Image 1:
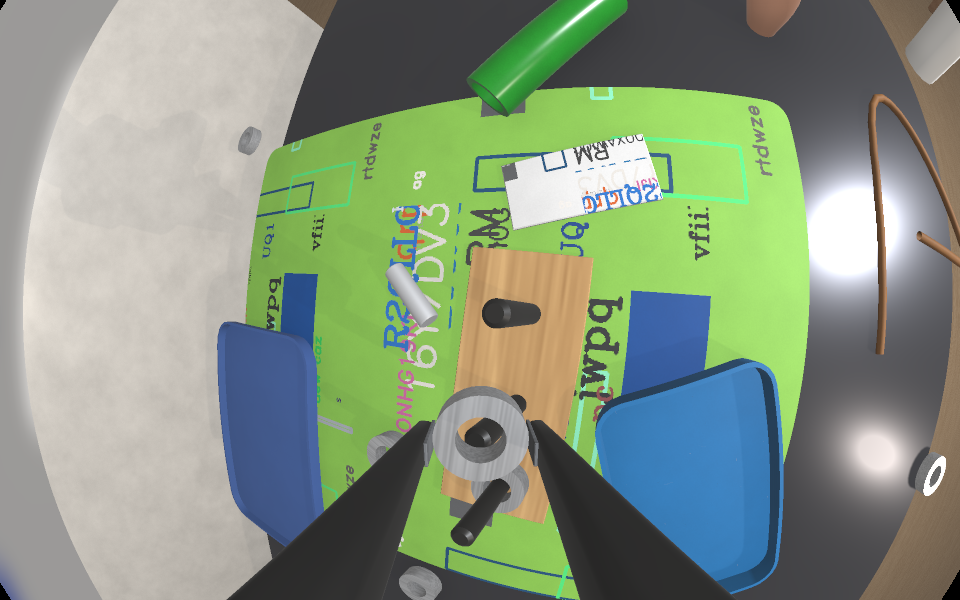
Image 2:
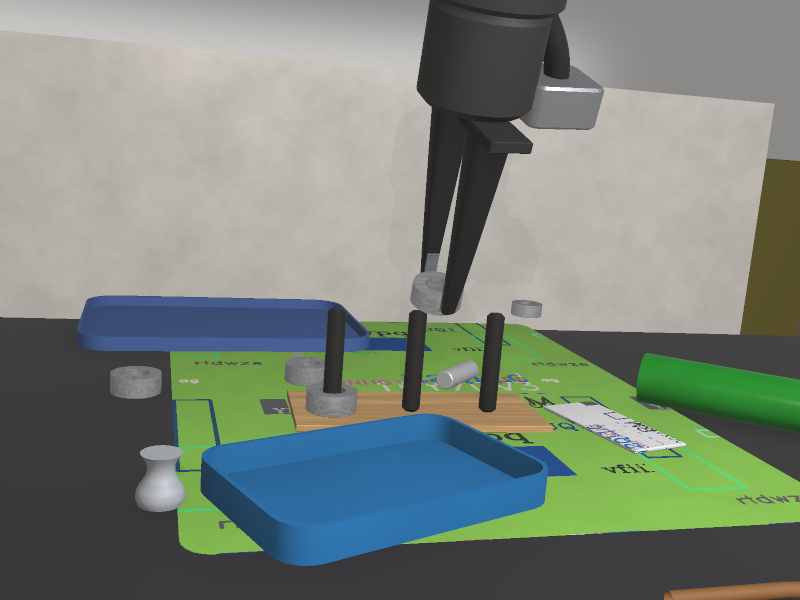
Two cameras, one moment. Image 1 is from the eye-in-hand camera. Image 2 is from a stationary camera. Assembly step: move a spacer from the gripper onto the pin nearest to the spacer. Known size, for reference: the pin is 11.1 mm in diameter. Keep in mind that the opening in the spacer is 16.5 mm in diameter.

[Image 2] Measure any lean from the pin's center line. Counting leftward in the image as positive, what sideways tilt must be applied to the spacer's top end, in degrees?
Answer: 5°

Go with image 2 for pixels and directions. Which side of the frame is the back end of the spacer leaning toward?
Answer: Right

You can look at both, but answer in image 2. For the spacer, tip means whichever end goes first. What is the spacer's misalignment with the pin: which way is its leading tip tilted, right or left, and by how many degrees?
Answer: Left, 5 degrees

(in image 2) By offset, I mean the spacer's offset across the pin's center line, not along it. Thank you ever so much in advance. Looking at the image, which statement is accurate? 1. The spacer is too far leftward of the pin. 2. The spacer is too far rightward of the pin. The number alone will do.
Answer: 2

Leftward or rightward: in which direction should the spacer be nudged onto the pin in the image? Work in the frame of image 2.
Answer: Leftward

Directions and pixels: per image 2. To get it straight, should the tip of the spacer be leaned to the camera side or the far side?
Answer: Lean it 20° to the camera side.

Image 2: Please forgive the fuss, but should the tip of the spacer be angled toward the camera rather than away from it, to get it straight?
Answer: Yes

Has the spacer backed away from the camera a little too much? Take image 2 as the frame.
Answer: No

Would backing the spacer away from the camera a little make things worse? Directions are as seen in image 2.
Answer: No
